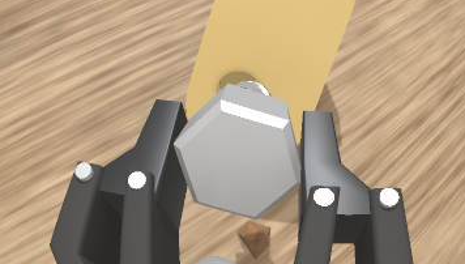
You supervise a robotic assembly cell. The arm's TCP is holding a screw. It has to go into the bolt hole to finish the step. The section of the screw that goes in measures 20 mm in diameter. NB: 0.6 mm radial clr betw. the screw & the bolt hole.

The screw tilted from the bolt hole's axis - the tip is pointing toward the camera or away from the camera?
away
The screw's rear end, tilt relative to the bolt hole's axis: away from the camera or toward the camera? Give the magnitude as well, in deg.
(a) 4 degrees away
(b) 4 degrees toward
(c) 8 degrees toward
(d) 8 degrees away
b
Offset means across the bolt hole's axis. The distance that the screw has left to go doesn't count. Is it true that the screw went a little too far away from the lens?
No
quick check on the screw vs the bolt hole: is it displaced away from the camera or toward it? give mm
toward the camera, 5 mm
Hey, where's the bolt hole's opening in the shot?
[238, 94]
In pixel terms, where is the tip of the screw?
[249, 103]
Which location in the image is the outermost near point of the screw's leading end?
[253, 82]
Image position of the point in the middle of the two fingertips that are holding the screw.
[244, 130]
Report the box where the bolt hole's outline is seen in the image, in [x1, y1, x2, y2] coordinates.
[215, 71, 261, 115]
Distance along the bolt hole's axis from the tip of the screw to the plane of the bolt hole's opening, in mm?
22 mm
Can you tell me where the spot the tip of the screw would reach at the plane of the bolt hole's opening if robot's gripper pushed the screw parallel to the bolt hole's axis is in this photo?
[251, 86]
